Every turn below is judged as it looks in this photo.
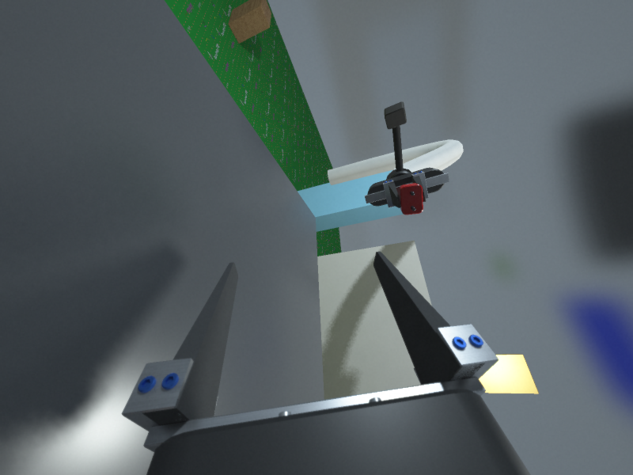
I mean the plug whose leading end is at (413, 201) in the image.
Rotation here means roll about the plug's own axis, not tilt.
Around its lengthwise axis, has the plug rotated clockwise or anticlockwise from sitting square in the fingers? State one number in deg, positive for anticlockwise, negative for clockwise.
-7
